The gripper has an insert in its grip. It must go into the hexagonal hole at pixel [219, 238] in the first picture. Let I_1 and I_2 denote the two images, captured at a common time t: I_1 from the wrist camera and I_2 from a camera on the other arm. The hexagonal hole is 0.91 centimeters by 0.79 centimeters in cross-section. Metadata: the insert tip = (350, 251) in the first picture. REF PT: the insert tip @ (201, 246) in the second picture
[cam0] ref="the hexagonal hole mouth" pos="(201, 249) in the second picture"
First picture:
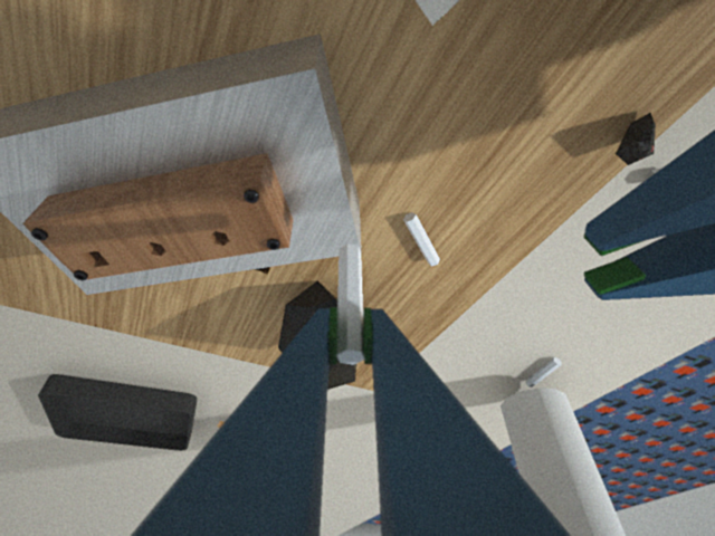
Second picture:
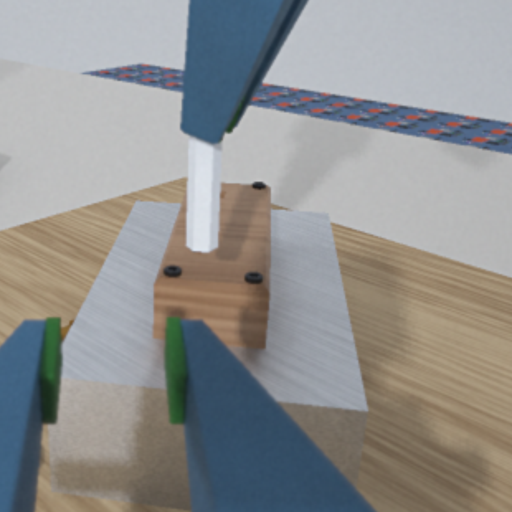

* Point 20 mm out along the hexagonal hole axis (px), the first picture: (208, 270)
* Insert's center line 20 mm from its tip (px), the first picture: (350, 292)
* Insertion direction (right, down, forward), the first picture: [-0.01, -0.71, 0.71]
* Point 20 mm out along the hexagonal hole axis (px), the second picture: (203, 196)
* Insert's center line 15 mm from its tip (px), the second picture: (203, 193)
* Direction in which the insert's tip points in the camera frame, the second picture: [0.01, 0.93, 0.37]
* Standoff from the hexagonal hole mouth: 26.6 mm
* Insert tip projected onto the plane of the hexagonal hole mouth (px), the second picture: (197, 331)
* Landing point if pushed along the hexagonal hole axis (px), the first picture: (349, 208)

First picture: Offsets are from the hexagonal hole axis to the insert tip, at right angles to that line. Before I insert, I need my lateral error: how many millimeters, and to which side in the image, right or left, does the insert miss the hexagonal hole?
52.5 mm, right

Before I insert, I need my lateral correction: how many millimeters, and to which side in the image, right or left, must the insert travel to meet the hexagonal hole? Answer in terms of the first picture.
52.5 mm, left

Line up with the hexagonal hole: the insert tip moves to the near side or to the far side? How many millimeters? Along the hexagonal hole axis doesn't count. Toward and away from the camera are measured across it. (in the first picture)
30.8 mm to the far side

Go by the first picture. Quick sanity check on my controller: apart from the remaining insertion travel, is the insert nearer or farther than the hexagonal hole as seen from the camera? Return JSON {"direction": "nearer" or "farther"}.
{"direction": "nearer"}

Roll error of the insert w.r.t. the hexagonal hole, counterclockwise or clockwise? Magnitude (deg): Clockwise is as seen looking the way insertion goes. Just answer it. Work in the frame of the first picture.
1 degree counterclockwise

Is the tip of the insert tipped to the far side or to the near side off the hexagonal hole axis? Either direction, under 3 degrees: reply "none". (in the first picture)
none

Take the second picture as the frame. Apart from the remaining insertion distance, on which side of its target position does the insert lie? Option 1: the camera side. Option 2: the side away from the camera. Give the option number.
1
